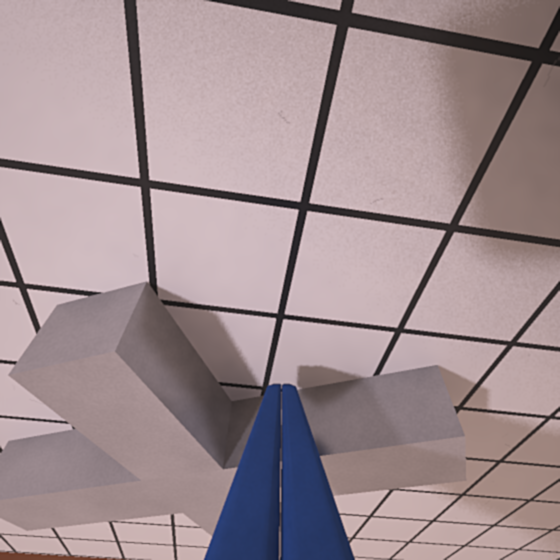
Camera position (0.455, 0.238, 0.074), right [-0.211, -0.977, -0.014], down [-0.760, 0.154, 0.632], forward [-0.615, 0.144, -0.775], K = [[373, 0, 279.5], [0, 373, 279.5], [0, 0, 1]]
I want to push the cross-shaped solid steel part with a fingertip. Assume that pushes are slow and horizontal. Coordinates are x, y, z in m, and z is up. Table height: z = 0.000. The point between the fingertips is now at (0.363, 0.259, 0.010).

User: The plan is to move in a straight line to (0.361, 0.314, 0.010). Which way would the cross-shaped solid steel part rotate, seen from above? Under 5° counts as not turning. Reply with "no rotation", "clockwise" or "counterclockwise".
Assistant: counterclockwise

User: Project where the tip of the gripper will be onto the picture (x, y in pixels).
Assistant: (111, 415)

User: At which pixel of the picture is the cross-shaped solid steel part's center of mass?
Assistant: (206, 458)

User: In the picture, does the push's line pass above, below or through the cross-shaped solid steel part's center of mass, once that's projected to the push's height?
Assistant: Above it
